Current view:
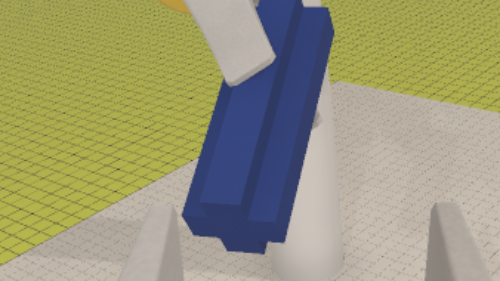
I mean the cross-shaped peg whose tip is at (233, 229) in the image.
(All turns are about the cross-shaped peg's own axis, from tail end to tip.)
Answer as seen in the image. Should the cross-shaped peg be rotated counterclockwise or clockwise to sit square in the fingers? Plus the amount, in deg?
Counterclockwise, 15°
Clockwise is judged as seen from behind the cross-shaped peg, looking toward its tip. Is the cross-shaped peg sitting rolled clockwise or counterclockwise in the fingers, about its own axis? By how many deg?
Counterclockwise, 15°
